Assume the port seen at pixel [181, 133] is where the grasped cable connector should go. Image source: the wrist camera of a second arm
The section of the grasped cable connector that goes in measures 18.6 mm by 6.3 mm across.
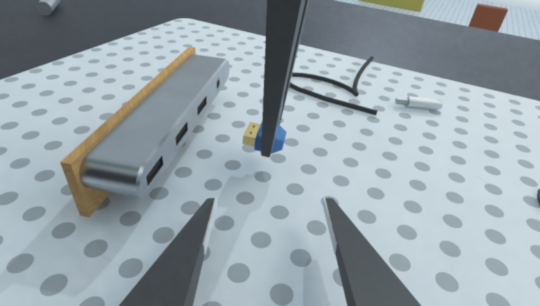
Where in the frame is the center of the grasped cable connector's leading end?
(246, 132)
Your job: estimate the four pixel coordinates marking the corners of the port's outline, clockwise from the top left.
(187, 121), (187, 130), (176, 146), (175, 137)
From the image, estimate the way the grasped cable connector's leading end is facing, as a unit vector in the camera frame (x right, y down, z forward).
[-0.97, -0.21, 0.07]
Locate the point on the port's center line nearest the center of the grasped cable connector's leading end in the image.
(240, 143)
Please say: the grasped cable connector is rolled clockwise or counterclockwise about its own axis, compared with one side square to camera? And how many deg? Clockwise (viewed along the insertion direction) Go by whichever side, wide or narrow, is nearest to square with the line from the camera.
counterclockwise, 32°
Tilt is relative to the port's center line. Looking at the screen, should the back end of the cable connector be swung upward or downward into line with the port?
upward
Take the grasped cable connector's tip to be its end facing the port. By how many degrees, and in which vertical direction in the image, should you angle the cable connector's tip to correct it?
3° down
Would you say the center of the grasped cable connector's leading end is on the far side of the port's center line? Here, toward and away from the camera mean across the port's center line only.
yes
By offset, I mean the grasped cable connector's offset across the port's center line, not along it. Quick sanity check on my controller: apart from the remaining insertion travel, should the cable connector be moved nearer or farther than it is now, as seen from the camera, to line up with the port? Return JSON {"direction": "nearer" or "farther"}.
{"direction": "nearer"}
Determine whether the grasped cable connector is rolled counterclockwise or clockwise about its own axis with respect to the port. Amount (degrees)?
clockwise, 2°
